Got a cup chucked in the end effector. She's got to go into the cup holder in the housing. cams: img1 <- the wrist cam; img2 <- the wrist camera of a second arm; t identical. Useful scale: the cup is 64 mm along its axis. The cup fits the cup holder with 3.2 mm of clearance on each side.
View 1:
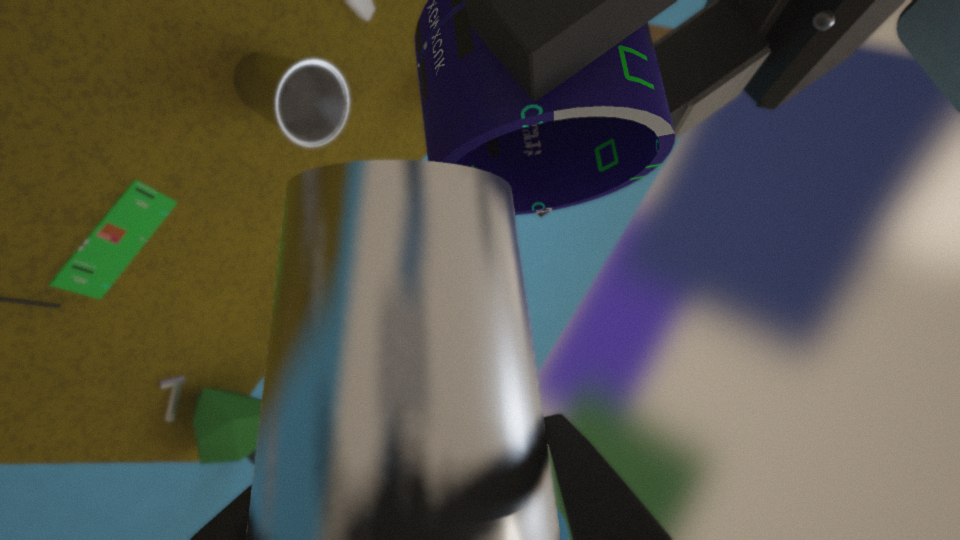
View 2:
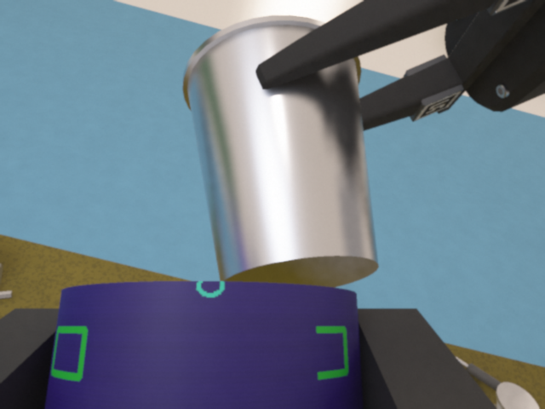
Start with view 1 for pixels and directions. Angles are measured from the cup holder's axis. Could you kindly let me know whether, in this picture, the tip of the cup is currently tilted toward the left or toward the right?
The tip is tilted toward the right.
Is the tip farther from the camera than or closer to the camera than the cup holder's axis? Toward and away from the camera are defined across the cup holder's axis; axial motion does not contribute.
closer
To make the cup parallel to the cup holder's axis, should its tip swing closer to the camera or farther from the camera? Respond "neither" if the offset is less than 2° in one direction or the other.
farther
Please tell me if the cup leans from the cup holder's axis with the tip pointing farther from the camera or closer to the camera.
closer
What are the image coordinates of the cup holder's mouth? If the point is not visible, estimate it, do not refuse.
[548, 174]
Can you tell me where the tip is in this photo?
[403, 194]
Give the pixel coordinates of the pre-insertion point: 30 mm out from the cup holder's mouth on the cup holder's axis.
[571, 303]
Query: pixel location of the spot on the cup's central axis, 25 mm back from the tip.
[406, 324]
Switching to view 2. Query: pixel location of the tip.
[299, 279]
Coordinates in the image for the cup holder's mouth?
[215, 295]
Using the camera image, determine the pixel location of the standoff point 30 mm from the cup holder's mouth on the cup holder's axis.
[220, 152]
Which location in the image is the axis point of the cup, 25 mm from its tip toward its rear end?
[287, 193]
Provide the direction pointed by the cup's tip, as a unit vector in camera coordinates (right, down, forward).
[0.11, 0.91, -0.40]
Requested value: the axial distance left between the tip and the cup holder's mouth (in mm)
6.2
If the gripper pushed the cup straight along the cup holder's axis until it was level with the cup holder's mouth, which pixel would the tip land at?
[300, 303]
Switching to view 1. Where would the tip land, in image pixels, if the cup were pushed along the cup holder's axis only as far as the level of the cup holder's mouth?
[400, 165]
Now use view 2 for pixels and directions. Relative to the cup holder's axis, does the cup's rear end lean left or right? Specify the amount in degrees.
6° left
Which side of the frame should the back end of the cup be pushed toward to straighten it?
Right
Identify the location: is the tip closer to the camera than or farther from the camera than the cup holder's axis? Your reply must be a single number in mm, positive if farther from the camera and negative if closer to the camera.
28.8
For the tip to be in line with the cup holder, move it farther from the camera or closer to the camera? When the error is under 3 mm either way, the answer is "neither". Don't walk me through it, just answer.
closer
